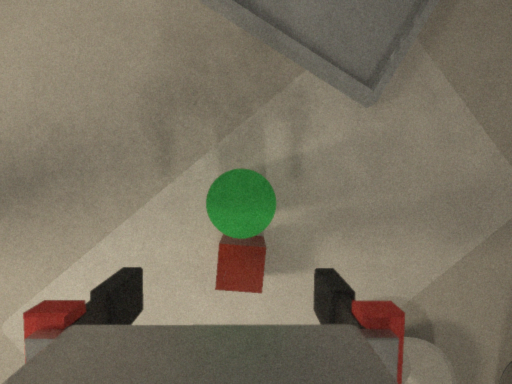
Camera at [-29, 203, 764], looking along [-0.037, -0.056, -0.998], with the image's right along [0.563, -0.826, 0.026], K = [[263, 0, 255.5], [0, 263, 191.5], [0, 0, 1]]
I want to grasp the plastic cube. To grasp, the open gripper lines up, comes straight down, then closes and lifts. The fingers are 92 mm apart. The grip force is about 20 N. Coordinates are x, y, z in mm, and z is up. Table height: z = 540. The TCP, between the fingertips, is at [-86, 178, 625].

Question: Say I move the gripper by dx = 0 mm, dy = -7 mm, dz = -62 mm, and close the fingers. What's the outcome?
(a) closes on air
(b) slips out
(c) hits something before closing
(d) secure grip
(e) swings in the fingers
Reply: d
